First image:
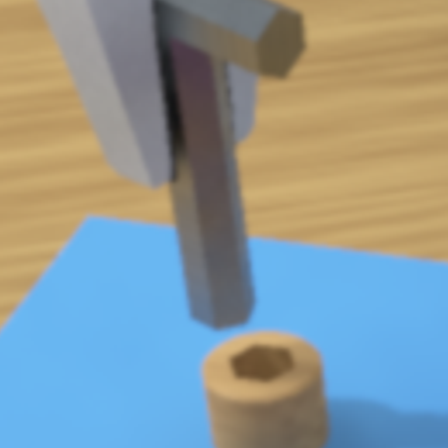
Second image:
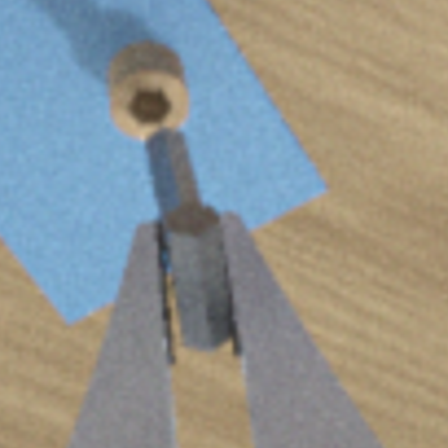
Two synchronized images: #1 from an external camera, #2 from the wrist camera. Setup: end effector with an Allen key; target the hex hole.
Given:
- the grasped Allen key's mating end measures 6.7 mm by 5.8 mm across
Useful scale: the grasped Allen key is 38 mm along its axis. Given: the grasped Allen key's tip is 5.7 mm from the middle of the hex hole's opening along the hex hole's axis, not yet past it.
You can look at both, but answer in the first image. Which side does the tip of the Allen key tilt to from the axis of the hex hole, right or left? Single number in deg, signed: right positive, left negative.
0

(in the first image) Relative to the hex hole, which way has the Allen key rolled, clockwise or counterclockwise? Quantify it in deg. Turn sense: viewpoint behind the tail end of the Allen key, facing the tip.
Clockwise, 24 degrees

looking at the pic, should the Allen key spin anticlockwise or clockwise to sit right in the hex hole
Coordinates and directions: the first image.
anticlockwise

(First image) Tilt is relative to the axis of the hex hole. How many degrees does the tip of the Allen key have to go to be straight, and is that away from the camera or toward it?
4°, toward the camera

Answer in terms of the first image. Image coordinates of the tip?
(223, 313)

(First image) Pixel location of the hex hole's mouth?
(262, 362)

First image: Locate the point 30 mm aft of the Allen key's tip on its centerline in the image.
(184, 47)

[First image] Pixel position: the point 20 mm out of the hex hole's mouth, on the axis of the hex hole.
(239, 190)

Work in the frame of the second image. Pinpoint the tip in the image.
(165, 144)

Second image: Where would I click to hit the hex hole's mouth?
(149, 107)

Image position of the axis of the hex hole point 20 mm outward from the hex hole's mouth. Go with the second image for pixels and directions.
(159, 192)

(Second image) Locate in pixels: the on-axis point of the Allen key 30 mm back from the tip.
(196, 280)

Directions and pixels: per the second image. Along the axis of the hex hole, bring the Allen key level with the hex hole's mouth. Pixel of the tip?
(162, 122)

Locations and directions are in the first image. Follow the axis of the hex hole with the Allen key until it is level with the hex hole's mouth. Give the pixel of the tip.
(230, 360)

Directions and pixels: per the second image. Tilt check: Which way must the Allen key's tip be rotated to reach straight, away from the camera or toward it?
The tip must be rotated 3° toward the camera.

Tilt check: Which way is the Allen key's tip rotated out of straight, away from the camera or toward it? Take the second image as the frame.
The tip is rotated 3° away from the camera.
